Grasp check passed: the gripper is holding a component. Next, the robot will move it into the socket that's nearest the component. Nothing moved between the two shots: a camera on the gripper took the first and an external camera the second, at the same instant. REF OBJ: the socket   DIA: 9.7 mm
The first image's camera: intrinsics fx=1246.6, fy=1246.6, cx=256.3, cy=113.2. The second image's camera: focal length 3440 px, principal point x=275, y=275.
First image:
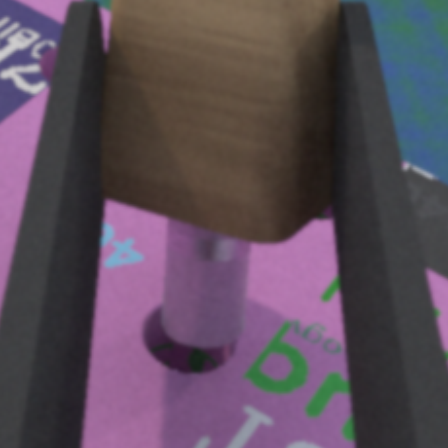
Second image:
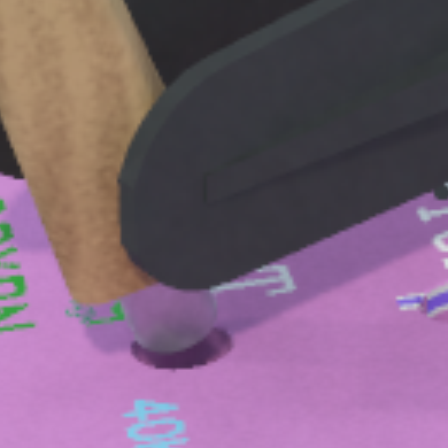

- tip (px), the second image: x=176, y=322

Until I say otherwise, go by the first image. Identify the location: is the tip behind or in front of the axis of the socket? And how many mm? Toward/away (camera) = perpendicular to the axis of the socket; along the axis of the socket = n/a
0.2 mm in front

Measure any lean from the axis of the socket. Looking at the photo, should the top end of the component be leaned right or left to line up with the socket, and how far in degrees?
Right, 8°
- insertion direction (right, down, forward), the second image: [0.08, 0.89, 0.44]
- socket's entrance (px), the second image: x=183, y=344
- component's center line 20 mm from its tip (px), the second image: x=113, y=176
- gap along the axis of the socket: 2.0 mm
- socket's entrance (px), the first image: x=189, y=335
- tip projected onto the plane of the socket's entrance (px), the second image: x=178, y=339
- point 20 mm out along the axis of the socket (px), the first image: x=220, y=201
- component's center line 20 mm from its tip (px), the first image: x=215, y=150

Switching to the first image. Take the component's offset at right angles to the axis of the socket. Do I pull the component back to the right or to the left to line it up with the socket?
left

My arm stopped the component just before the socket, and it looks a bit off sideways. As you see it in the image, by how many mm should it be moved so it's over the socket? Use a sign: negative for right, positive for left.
+1.2 mm
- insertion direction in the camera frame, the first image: [-0.18, 0.75, 0.63]

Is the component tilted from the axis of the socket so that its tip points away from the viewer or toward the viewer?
toward

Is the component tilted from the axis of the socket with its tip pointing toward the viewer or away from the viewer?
toward
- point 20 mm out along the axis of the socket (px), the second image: x=163, y=158
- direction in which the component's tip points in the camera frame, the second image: [0.28, 0.69, 0.67]
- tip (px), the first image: x=202, y=326
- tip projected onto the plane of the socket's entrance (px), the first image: x=199, y=338
